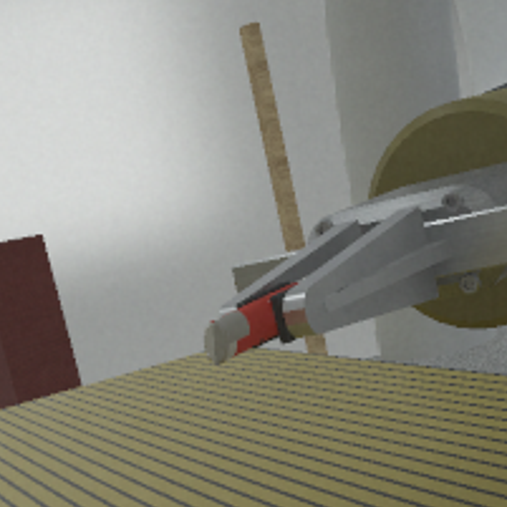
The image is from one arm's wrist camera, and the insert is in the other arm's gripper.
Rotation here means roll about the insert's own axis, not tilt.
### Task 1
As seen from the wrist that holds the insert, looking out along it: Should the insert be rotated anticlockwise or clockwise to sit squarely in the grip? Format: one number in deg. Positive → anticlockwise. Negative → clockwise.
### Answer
-13
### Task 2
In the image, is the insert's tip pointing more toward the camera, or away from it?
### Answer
Toward
